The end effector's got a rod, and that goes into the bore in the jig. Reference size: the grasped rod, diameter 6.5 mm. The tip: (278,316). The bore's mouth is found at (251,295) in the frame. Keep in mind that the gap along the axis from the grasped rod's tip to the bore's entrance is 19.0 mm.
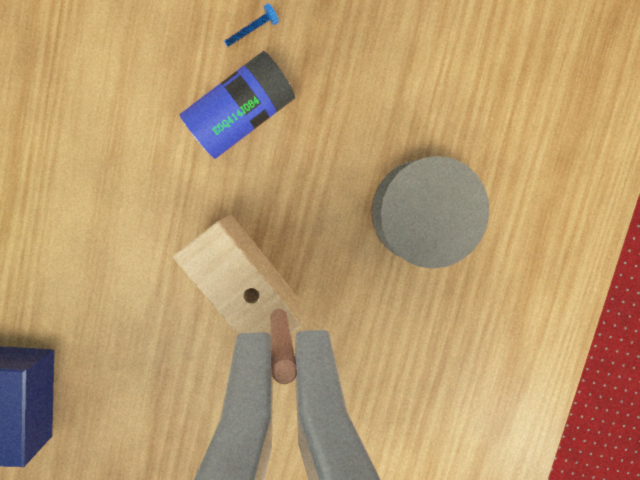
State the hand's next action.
Tilt the rod's rear end 3 deg away from the camera, pivoting on its tip. Move the rod 12 mm left and 2 mm toward the camera. Then push it straight in.

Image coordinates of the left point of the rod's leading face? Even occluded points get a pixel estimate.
(271,315)

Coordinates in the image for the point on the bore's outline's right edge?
(259,296)

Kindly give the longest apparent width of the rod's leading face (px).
14 px

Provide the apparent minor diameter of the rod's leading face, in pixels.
13 px

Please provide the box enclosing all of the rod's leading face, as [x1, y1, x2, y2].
[271, 309, 285, 323]

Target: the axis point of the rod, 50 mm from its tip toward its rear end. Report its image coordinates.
(284,365)

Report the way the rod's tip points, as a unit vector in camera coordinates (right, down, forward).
[-0.13, -0.10, 0.99]

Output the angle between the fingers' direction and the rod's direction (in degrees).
34 deg

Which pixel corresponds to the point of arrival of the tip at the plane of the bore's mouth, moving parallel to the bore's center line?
(278,303)

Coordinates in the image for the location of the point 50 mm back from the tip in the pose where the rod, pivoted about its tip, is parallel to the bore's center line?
(278,373)
